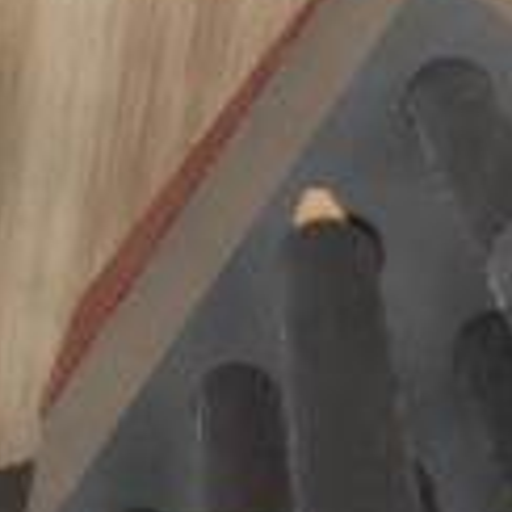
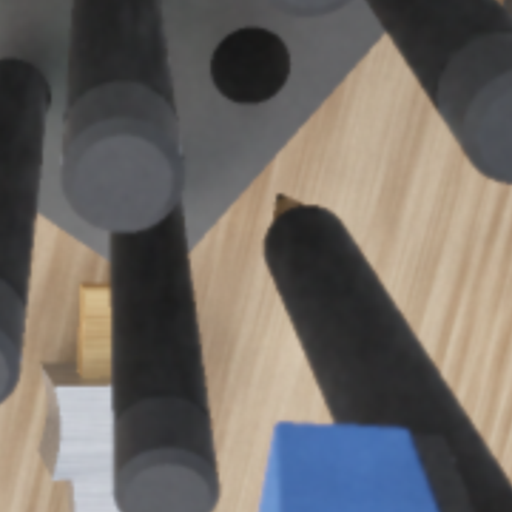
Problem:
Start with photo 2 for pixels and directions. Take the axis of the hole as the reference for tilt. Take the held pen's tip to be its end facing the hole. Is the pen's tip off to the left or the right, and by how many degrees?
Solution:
The left, 4°
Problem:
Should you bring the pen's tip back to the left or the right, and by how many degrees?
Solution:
The right, 4°
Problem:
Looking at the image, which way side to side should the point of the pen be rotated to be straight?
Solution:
Right
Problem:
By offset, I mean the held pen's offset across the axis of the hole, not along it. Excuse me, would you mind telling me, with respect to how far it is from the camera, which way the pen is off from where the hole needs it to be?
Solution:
Too far from the camera
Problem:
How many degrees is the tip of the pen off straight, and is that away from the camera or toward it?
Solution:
7°, away from the camera
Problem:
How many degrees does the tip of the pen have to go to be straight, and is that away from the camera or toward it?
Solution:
7°, toward the camera
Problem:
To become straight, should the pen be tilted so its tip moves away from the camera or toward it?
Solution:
It should be tilted so its tip moves toward the camera.
